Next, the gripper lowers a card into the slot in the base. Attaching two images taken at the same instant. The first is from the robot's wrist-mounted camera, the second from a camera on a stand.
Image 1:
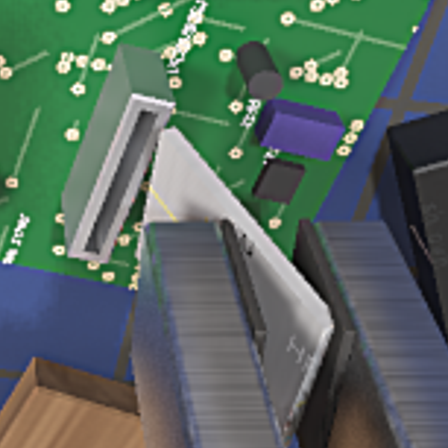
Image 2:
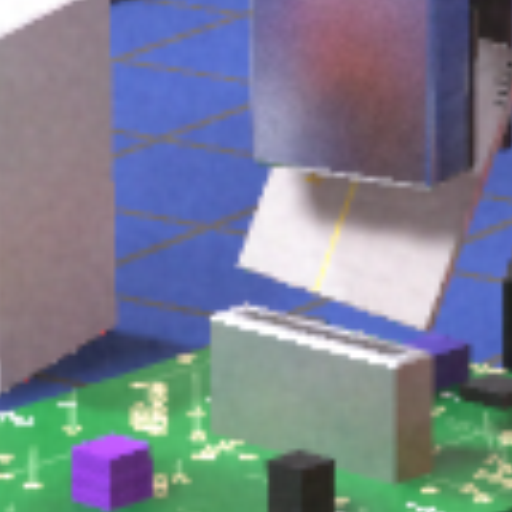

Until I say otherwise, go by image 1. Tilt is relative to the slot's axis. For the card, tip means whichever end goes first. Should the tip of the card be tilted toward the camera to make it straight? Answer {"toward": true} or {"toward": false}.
{"toward": false}
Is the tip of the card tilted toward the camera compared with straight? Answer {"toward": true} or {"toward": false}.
{"toward": true}
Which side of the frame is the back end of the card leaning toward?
Right
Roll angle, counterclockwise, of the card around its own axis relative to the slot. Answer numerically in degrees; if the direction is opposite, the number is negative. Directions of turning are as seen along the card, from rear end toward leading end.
+15
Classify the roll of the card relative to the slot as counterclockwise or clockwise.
Counterclockwise
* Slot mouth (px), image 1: [119, 185]
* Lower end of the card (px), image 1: [153, 193]
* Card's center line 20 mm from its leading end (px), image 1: [242, 309]
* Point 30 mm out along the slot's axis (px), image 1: [151, 352]
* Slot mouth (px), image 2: [319, 332]
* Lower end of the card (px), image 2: [333, 299]
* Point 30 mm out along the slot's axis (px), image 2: [317, 65]
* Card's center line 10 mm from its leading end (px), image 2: [364, 213]
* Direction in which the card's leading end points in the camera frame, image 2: [-0.33, 0.94, 0.10]
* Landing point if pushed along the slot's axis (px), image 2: [333, 322]
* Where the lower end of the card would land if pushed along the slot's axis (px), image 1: [150, 182]
